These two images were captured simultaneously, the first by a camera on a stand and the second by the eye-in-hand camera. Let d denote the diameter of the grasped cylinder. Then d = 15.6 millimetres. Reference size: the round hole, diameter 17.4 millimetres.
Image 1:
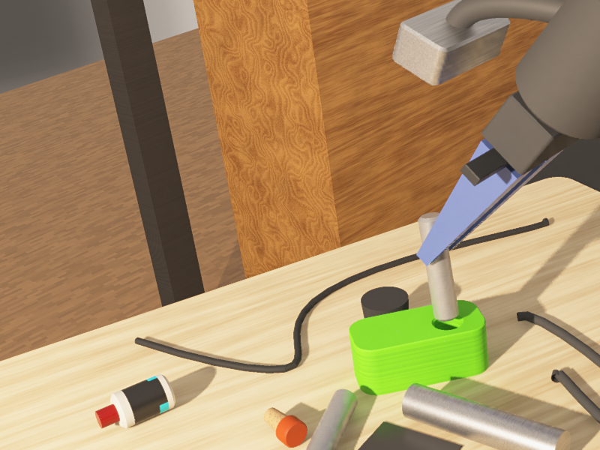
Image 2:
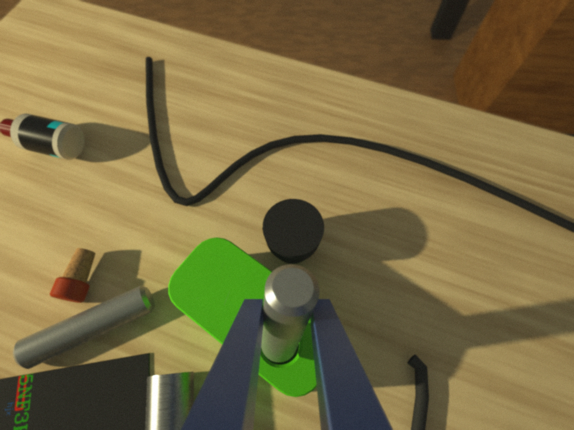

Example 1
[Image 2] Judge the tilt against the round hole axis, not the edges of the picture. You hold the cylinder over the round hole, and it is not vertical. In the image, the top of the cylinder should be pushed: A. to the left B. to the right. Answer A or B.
A

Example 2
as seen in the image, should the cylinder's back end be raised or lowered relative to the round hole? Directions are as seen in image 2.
it should be lowered.
